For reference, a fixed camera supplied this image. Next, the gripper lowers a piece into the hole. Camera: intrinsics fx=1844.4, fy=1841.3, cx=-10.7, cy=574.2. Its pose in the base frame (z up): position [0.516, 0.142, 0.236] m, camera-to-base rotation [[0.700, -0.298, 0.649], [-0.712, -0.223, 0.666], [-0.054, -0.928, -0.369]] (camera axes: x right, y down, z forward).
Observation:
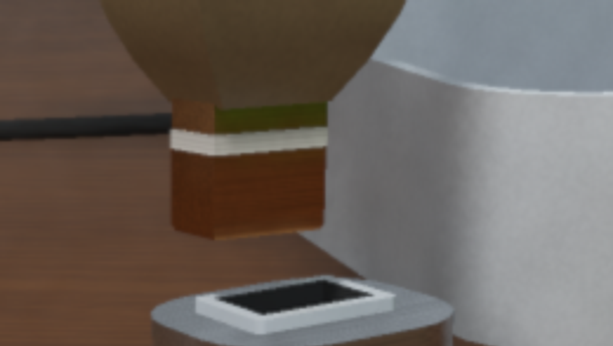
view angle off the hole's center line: 77°
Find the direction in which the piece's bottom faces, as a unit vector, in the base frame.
[-0.05, -0.01, -1.00]
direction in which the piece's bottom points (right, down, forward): [0.03, 0.94, 0.33]
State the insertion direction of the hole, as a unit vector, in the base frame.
[0.00, 0.00, -1.00]
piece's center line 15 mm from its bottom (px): [249, 84]
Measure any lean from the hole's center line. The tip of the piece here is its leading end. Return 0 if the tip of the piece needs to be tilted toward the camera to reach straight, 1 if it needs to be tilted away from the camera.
1
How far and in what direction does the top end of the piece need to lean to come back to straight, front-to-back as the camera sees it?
3° toward the camera
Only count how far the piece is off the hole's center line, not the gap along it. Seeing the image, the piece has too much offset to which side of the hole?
The left
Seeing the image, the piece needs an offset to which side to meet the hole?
The right
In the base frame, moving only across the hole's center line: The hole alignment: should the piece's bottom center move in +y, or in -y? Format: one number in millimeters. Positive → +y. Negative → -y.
-4.4
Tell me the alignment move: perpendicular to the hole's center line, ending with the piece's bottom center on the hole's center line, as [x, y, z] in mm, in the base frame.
[2.4, -4.4, 0.0]
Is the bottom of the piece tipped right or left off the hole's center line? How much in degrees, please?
1° left
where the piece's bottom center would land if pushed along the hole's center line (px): [247, 296]
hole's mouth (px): [294, 296]
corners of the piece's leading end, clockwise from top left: [175, 230], [277, 220], [320, 229], [215, 240]
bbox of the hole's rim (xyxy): [213, 279, 376, 315]
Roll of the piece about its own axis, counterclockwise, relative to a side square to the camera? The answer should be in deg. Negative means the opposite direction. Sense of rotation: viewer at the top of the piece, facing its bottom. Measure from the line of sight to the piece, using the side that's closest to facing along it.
32
